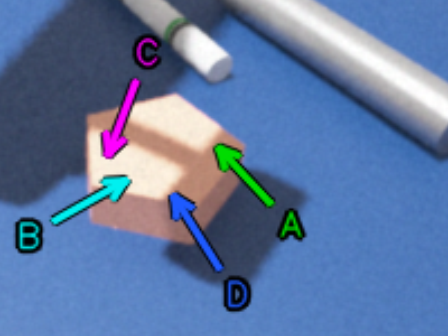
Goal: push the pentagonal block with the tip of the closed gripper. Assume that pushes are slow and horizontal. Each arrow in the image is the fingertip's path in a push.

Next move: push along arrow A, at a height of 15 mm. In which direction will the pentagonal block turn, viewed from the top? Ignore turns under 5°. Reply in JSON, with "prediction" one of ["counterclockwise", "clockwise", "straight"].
{"prediction": "counterclockwise"}
